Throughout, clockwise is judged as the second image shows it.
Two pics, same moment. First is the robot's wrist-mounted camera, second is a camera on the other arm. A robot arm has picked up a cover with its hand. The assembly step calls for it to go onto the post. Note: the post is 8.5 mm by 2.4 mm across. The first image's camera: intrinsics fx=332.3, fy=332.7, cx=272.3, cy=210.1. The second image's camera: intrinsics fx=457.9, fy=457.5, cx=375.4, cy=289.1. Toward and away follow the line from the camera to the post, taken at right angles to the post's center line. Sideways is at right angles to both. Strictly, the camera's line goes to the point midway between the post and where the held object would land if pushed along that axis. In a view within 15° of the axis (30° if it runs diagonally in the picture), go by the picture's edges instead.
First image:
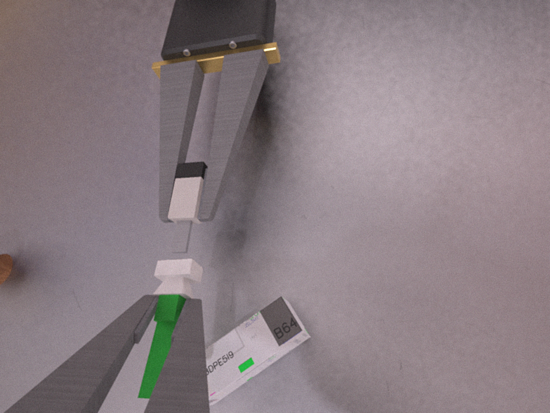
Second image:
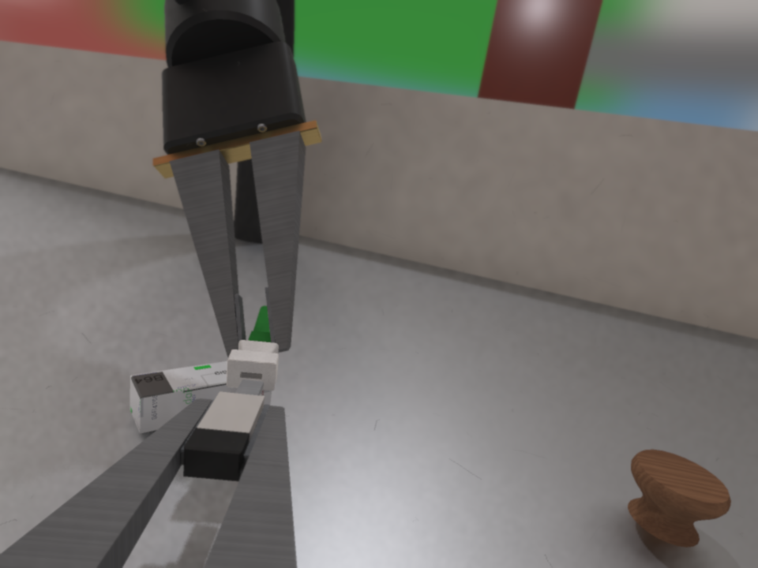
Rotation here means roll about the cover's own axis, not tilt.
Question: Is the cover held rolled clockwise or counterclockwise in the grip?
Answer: clockwise
